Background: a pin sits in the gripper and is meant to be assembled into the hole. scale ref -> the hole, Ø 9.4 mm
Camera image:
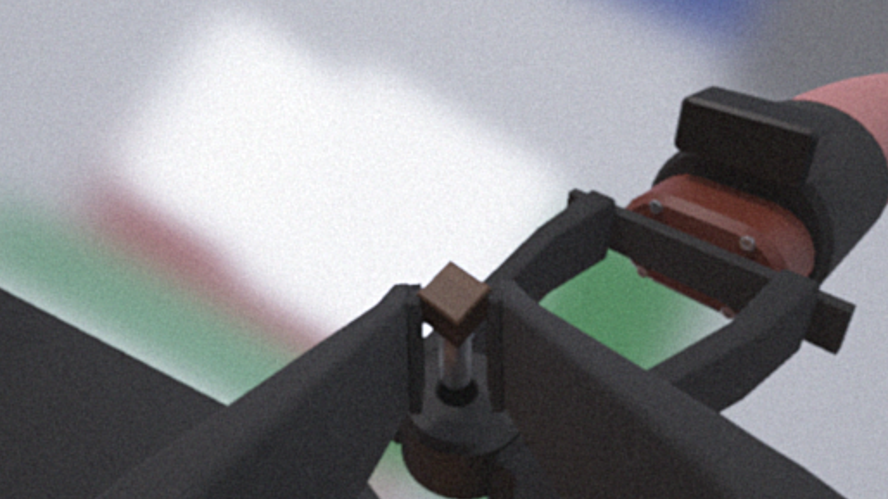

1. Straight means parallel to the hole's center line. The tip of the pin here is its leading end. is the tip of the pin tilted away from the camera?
yes
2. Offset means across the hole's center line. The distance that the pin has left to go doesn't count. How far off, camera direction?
2 mm too far from the camera.
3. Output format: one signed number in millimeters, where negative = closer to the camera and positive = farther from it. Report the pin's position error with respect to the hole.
2
